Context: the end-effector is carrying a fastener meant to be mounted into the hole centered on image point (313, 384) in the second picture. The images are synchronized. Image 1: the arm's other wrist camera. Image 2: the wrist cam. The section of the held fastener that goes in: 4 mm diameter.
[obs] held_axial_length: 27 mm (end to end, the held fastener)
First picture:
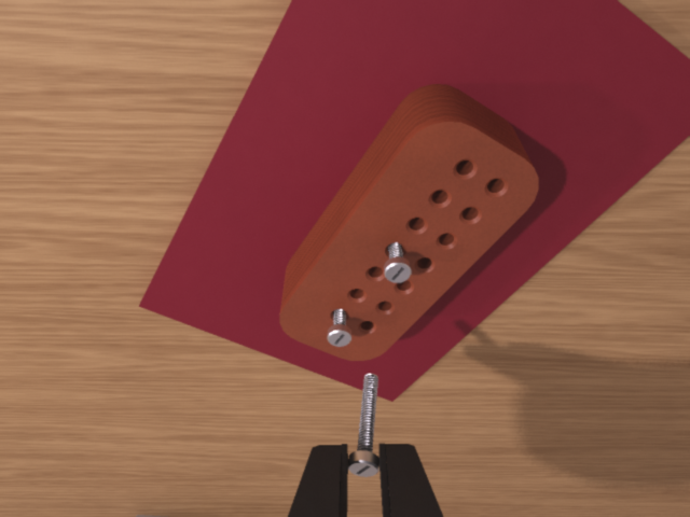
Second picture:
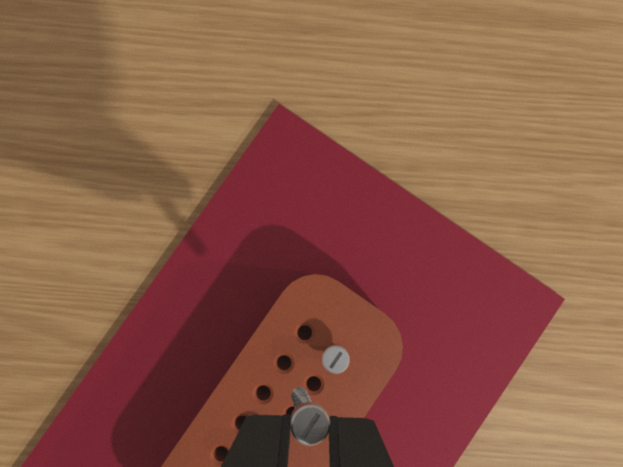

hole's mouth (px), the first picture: (357, 295)
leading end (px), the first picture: (371, 377)
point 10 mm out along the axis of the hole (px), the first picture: (357, 318)
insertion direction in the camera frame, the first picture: [0.00, -0.64, 0.77]
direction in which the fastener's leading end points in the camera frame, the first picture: [0.11, -0.66, 0.75]
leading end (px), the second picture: (299, 394)
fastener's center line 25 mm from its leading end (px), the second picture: (309, 422)
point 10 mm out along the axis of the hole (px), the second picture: (313, 392)
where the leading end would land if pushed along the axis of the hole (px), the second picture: (302, 371)
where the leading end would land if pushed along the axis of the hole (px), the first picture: (368, 303)
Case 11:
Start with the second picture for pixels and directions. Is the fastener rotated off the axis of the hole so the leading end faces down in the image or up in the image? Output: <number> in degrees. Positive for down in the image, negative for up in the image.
1
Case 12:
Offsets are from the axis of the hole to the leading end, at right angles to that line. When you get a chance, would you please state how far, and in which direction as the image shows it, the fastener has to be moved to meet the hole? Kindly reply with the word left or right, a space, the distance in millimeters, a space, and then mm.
right 3.4 mm
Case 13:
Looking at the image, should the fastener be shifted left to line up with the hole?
No
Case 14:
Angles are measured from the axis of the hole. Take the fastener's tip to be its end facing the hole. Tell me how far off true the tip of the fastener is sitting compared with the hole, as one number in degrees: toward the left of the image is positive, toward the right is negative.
6°
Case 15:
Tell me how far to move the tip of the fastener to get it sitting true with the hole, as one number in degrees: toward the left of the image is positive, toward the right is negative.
-6°
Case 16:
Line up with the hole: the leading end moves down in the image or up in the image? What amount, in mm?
down, 3.7 mm
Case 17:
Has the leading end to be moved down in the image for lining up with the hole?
yes
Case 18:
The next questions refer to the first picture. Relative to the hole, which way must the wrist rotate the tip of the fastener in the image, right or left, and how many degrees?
Left, 6 degrees
